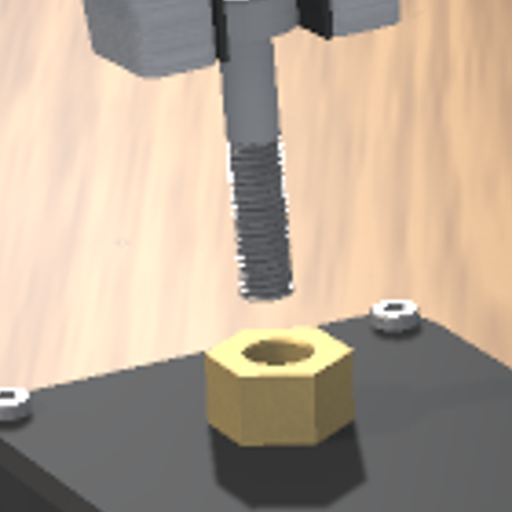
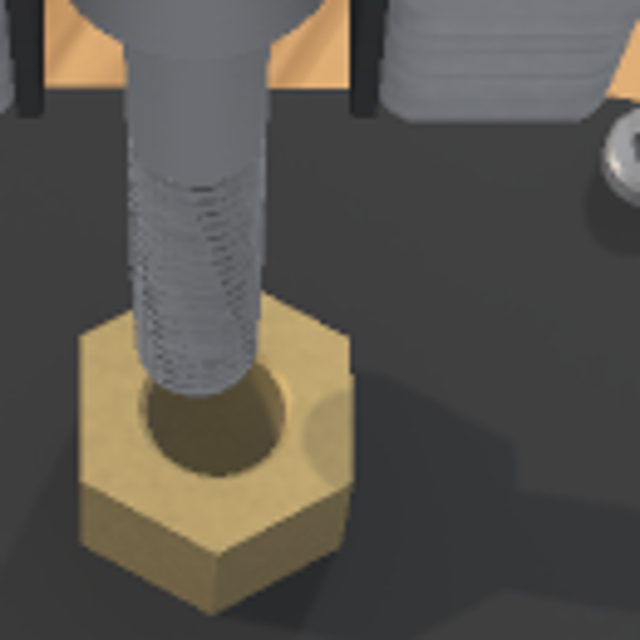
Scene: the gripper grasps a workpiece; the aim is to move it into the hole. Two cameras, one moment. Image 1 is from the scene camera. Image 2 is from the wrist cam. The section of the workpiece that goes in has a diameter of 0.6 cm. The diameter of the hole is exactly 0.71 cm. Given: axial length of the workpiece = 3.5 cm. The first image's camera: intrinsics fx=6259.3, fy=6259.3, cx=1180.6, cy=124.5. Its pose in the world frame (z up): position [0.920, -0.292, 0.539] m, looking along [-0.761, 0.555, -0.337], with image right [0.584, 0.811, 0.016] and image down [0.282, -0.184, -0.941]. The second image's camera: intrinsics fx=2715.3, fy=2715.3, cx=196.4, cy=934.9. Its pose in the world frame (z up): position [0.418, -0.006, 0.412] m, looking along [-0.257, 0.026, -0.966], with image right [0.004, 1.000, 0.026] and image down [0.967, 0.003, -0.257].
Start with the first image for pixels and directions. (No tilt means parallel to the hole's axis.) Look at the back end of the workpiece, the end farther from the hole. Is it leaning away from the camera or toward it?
Away
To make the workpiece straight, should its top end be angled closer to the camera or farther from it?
It should be angled closer to the camera.
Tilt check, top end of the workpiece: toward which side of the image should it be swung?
Right
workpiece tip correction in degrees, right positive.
-3
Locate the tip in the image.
(267, 293)
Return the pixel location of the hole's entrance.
(278, 351)
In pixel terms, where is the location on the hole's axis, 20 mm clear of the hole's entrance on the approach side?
(272, 177)
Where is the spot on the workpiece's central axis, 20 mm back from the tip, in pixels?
(251, 116)
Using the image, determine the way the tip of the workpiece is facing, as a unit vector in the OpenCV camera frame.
[0.04, 0.95, 0.31]
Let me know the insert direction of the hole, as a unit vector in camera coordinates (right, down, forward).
[-0.02, 0.94, 0.34]
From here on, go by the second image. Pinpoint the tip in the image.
(196, 344)
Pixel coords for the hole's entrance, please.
(216, 408)
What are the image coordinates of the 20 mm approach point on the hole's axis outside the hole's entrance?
(231, 203)
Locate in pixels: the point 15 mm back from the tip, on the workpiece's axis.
(196, 162)
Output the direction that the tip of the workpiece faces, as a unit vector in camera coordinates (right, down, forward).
[0.00, 0.31, 0.95]
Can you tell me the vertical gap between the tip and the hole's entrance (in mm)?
7
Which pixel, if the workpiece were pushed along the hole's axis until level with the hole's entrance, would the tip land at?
(193, 409)
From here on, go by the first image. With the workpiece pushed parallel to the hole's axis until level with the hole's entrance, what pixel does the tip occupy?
(269, 353)
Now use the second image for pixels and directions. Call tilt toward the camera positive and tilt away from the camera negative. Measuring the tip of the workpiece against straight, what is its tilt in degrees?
+3°
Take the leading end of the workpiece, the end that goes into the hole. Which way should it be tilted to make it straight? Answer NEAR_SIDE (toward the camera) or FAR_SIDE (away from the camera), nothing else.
FAR_SIDE
